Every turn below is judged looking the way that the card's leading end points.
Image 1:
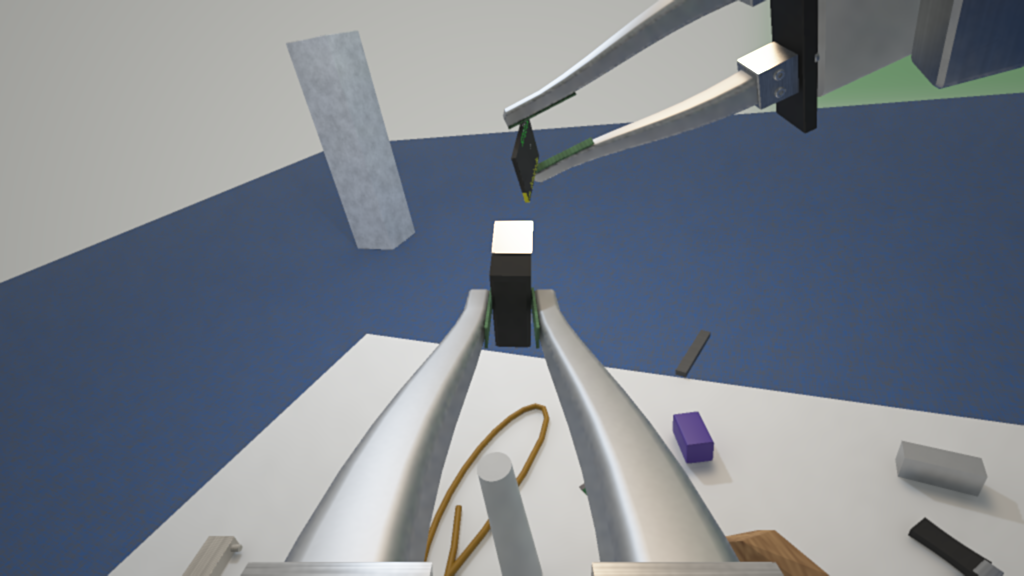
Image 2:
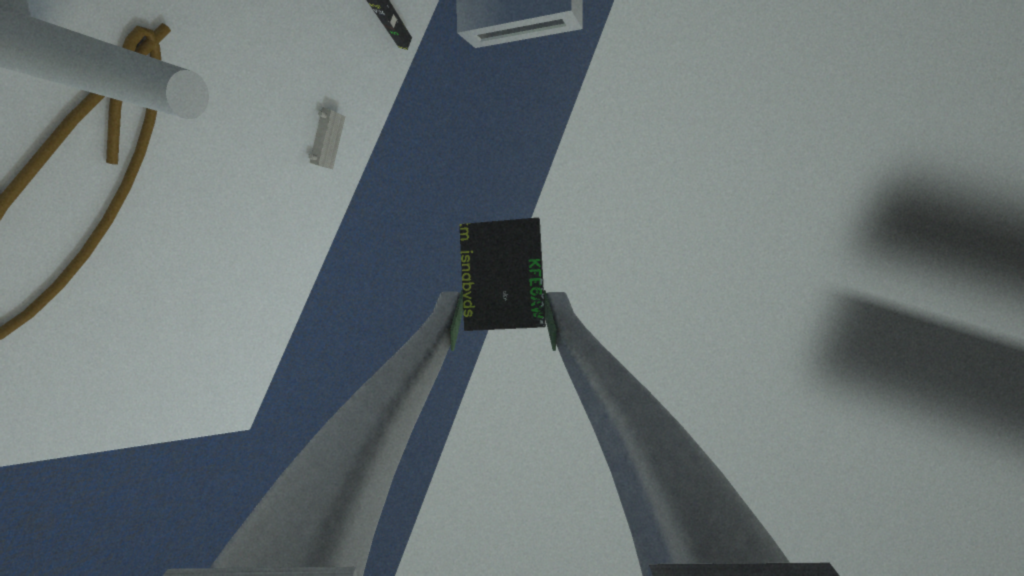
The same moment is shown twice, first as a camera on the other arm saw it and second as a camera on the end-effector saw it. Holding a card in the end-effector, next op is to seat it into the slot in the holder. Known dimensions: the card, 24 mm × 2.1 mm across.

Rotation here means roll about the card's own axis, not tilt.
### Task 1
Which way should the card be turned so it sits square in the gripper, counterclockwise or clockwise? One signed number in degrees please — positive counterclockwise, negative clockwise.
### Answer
-11

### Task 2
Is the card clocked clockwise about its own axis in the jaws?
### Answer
no
